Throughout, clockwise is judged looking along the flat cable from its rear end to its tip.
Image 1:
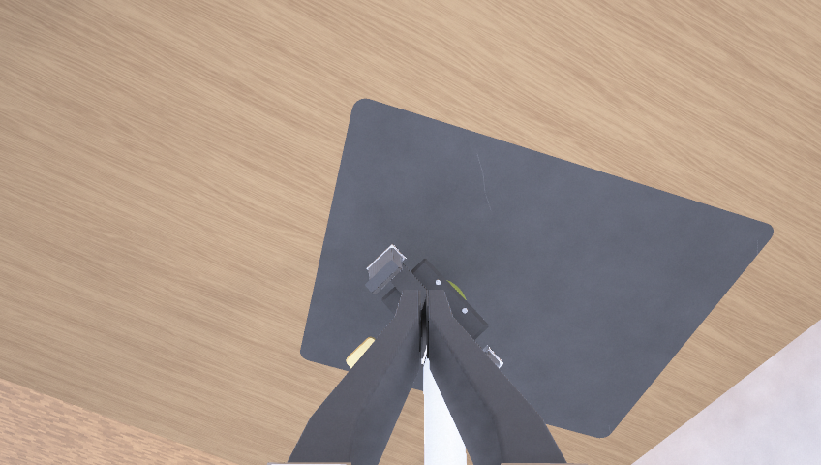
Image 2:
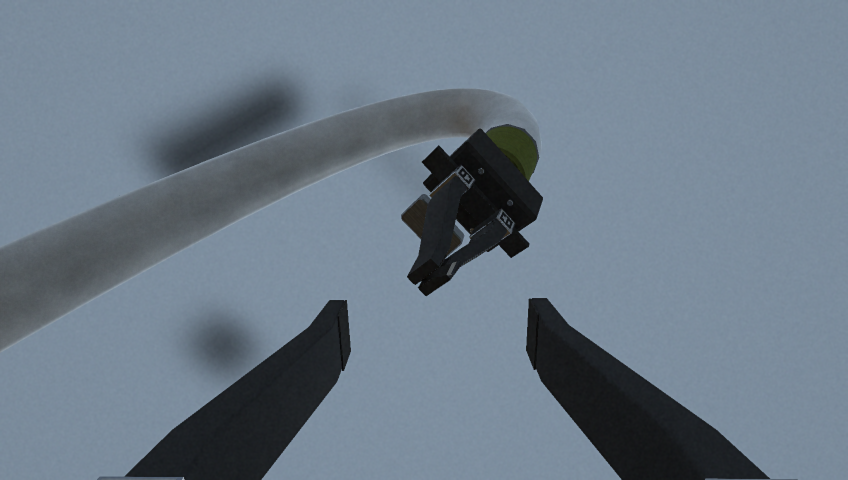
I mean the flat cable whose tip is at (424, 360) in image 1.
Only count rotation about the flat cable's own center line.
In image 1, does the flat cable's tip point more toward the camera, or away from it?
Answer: away

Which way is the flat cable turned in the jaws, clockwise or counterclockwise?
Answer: clockwise

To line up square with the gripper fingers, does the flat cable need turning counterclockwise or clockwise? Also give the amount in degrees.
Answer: counterclockwise, 15 degrees
